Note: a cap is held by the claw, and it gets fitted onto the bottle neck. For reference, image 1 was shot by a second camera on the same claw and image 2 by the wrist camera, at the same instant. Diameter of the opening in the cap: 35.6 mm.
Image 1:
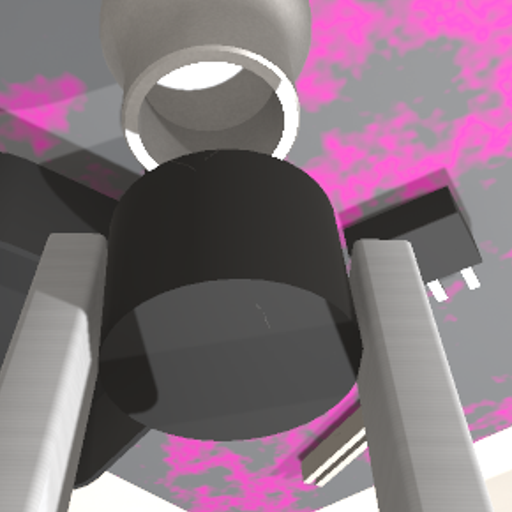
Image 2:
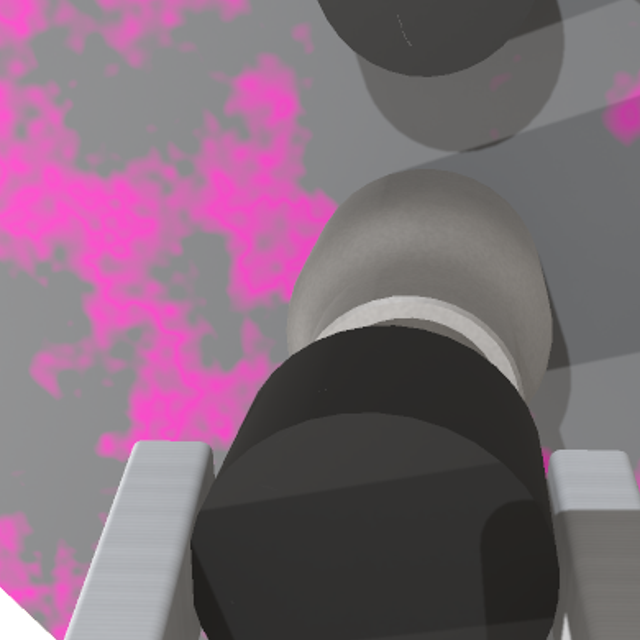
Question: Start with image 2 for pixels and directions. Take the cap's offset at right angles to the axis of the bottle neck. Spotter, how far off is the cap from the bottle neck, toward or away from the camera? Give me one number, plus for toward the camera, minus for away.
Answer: +2.9 mm
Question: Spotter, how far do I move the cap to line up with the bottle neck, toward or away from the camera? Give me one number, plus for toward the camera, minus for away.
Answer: -2.9 mm
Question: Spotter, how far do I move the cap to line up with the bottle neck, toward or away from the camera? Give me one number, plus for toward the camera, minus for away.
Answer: -2.9 mm
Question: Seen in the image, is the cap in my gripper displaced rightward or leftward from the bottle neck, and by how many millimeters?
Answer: Leftward, 1.4 mm
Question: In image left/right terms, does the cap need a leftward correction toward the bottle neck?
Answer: No
